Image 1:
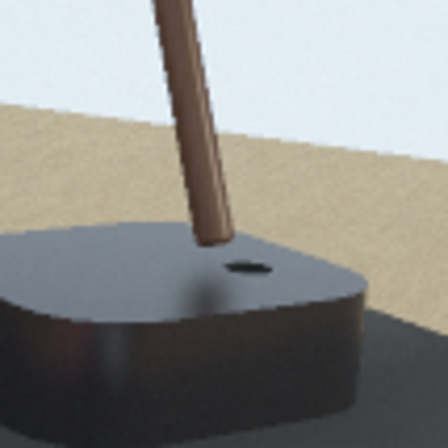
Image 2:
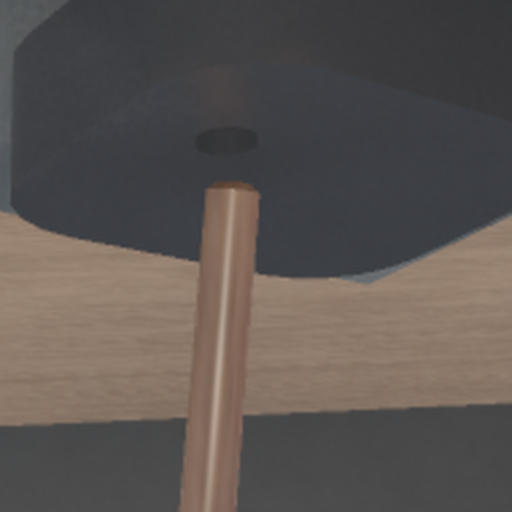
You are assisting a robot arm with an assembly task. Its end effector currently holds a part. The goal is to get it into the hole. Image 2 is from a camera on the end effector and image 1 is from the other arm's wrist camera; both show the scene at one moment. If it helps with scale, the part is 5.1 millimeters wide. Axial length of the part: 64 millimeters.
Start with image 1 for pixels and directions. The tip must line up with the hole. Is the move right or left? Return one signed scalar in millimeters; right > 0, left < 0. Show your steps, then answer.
Tip at [216, 245], hole at [247, 268]
Gap along the axis ≈ 2.5 mm
Pushed straight in, it lands at [214, 264]
Its miss has a component of 33.2 px left
Scale that way ≈ 7.9 px/mm
Offset = 33.2 / 7.9 = 4.2 mm
So: 4.2

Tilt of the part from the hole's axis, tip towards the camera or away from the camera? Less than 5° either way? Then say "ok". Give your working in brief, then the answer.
If it were straight, the part would be seen about 77° from end-on
It's seen about 89° from end-on
Its back end leans 89 - 77 = 12° away from the camera, so its tip points towards the camera
So: Towards

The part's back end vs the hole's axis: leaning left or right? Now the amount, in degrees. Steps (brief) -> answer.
Tip at [216, 245]
20 mm back along its center line: [188, 89]
If it were straight, that would be at [227, 88]
The difference has a component of 40.1 px left
At about 8.0 px/mm, that's 40.1 / 8.0 = 5.0 mm
Its back end leans asin(5.0 / 20) = 14° that way, so its tip points right
So: 14° left
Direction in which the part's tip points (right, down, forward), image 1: [0.18, 0.98, 0.02]
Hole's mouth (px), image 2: [226, 141]
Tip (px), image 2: [233, 183]
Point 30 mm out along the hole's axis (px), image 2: [244, 469]
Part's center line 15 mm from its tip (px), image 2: [220, 346]
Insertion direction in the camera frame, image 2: [-0.06, -0.86, 0.50]
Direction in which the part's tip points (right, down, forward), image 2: [0.07, -0.97, 0.22]
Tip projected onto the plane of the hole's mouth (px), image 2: [232, 159]

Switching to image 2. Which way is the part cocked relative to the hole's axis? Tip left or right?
Right
